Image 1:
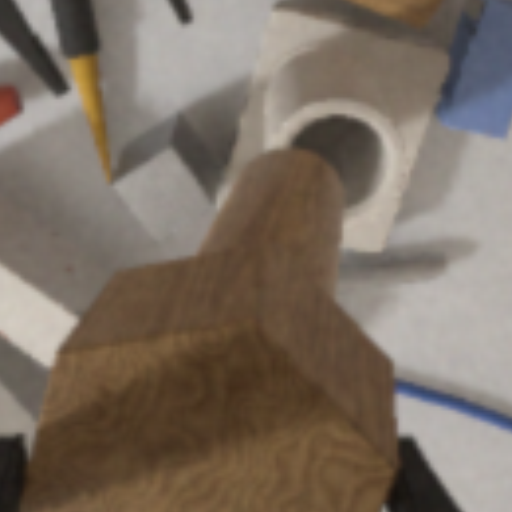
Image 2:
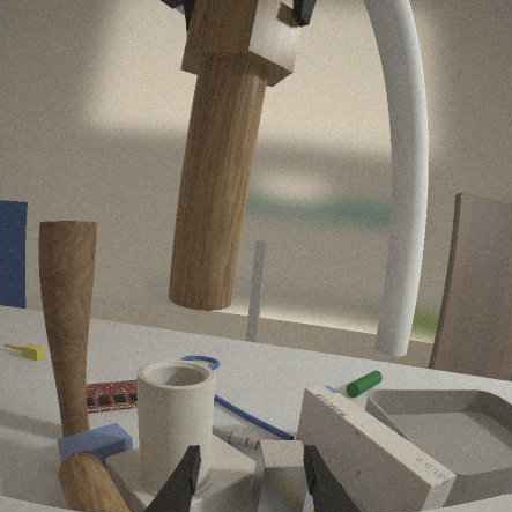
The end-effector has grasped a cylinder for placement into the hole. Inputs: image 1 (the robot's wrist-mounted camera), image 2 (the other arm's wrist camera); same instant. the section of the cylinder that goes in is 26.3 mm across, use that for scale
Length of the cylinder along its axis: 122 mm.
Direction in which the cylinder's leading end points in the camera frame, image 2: [-0.15, 0.90, 0.42]
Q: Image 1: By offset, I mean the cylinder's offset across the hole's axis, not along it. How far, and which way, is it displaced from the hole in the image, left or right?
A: 13.5 mm left
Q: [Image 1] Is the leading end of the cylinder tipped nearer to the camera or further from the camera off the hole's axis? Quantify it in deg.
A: Further, 7.1 degrees
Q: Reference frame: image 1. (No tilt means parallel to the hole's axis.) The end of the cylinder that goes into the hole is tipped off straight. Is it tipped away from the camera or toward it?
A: away
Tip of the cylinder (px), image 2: (199, 299)
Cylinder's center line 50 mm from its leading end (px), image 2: (215, 177)
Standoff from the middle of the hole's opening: 37.5 mm
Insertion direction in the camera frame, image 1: [0.05, -0.33, 0.94]
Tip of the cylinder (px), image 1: (288, 202)
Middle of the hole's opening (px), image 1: (337, 165)
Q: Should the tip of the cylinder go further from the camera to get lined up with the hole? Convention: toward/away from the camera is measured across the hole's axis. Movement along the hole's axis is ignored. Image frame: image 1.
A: Yes
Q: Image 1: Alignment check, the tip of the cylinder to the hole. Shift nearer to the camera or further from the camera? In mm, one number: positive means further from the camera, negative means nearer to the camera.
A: 6.9
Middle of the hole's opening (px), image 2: (176, 372)
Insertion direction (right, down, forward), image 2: [-0.10, 0.95, 0.28]
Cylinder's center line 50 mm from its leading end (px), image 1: (265, 276)
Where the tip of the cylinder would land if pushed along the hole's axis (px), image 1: (283, 150)
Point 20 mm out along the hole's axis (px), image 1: (343, 192)
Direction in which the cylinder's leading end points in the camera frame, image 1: [0.18, -0.23, 0.96]
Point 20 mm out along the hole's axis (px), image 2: (177, 331)
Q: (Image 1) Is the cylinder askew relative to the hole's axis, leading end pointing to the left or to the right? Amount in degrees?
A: Right, 5.9 degrees
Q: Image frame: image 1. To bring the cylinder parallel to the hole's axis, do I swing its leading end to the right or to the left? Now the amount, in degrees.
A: Left, 5.9 degrees
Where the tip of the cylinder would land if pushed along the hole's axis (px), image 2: (195, 383)
